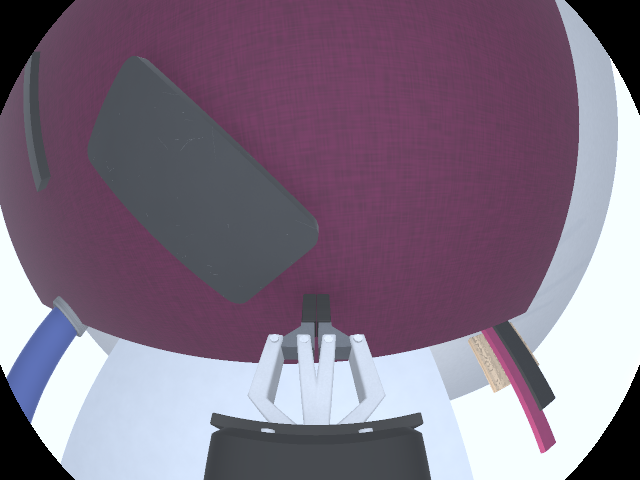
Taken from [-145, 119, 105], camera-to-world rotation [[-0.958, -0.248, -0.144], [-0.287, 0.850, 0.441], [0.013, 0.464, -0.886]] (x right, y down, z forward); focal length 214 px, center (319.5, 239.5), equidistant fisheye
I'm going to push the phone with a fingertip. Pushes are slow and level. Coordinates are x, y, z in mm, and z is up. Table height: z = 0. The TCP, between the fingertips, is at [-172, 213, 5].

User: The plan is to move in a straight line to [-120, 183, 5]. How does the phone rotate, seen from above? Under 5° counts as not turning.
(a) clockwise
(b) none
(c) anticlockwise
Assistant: b

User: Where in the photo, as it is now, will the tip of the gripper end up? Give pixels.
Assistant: [240, 243]

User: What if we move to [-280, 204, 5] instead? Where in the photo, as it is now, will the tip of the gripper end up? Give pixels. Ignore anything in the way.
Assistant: [447, 312]

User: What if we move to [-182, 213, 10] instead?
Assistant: [330, 311]
